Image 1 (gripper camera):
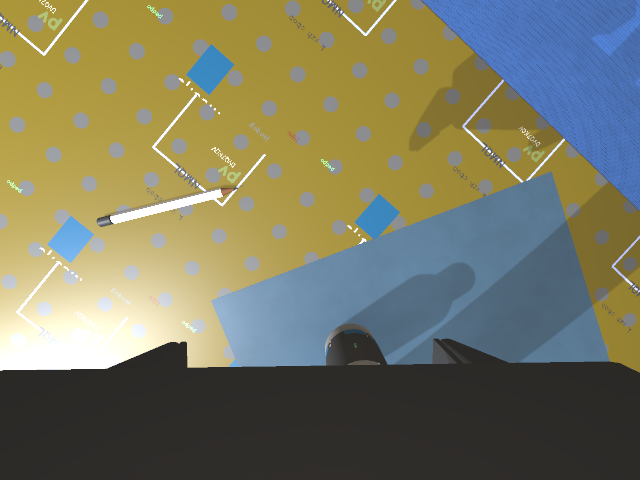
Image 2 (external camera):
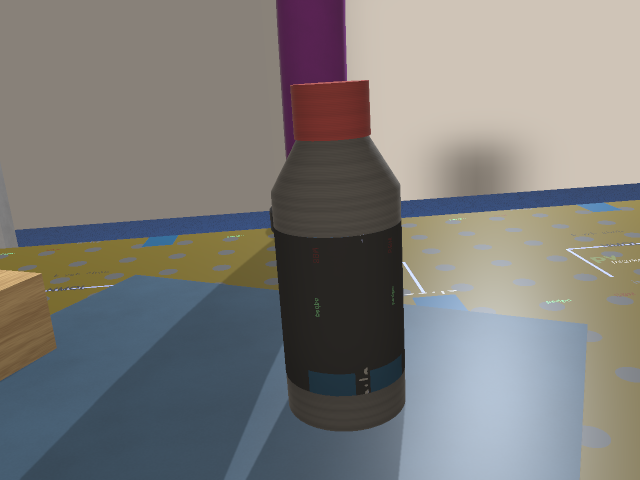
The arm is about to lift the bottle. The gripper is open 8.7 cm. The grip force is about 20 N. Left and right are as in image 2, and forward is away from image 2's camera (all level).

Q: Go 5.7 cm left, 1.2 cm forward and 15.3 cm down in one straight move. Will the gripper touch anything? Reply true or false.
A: true
